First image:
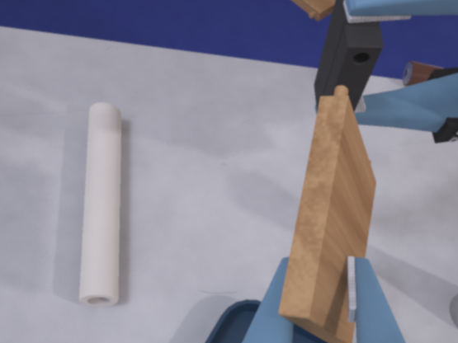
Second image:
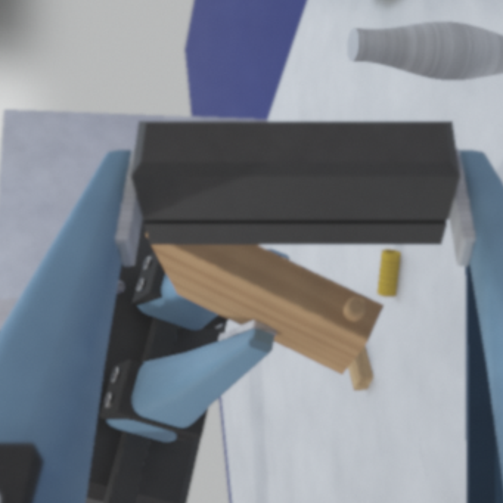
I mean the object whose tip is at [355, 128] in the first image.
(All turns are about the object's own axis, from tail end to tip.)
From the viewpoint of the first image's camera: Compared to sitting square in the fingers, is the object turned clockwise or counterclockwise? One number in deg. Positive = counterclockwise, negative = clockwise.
15

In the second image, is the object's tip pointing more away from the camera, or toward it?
Toward
